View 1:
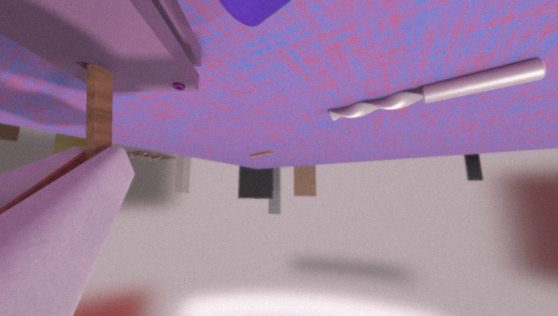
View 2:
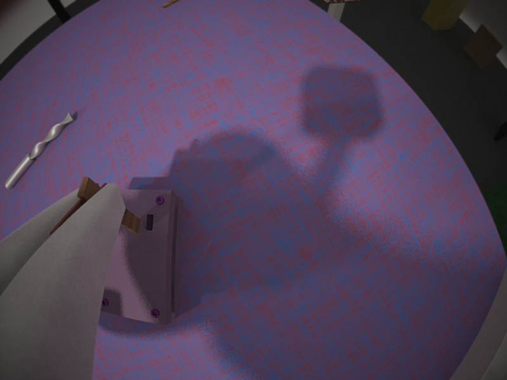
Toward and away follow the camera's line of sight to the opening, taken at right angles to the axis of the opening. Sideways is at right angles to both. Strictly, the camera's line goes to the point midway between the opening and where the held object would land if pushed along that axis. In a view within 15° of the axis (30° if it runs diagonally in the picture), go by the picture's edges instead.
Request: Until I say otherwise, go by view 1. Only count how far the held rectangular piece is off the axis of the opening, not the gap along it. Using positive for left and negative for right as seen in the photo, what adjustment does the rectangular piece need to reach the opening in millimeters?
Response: +3 mm
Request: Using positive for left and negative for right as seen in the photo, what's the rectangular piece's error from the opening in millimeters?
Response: -3 mm
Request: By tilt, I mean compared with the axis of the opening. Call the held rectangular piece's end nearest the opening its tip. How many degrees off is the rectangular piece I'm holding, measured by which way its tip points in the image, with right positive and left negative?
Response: -6.5°
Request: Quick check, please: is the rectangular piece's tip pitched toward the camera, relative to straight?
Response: Yes
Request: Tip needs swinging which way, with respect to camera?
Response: Away from the camera.
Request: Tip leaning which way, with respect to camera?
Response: Toward the camera.
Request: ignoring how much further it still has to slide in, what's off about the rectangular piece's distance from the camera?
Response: it's too close
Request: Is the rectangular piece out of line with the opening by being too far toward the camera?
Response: Yes
